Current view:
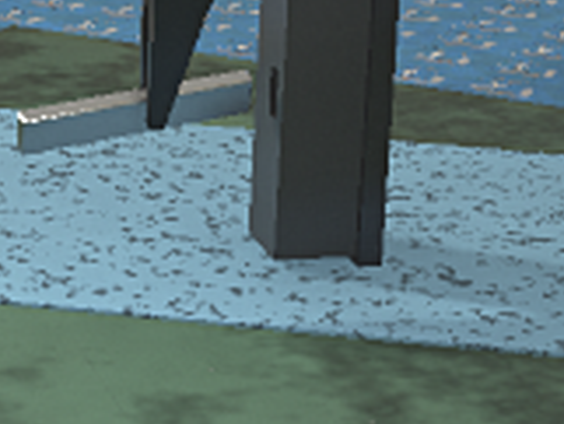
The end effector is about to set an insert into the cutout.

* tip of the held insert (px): [248, 90]
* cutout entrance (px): [273, 92]
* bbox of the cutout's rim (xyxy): [268, 64, 278, 120]
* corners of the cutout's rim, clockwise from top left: [271, 64], [278, 70], [275, 120], [268, 113]
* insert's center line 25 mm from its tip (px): [177, 104]
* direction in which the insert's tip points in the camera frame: [0.93, -0.16, 0.32]
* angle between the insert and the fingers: 95°
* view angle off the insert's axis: 72°
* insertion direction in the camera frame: [0.96, -0.01, 0.29]
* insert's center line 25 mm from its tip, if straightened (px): [176, 92]
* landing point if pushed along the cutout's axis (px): [274, 90]
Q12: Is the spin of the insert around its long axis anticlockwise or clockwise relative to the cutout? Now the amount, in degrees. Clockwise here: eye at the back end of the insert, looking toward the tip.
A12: Hard to tell from this view: somewhere between 58° clockwise and 21° clockwise. A closer look or another angle would help.
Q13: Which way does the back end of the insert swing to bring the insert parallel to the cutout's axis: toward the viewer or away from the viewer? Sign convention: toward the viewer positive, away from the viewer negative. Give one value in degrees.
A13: -2
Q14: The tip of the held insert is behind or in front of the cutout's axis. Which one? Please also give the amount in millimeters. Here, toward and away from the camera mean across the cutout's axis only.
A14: Can't tell exactly from this view: probably between 11 mm in front and 6 mm behind. I'd look again from closer, or from another side.
